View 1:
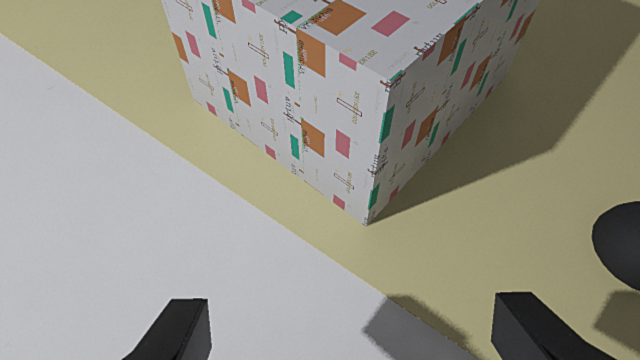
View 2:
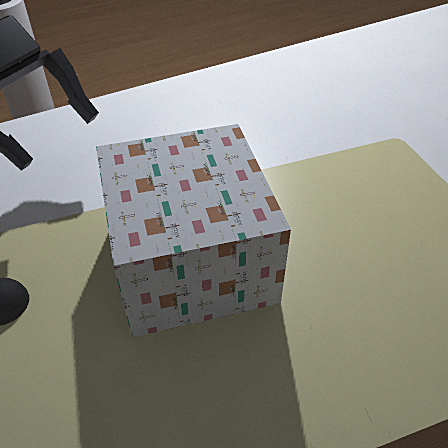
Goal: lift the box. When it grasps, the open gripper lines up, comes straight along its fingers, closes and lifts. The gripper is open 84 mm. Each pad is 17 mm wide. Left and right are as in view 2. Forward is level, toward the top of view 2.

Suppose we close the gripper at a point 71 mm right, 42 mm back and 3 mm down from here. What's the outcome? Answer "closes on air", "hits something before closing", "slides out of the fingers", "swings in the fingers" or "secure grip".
slides out of the fingers
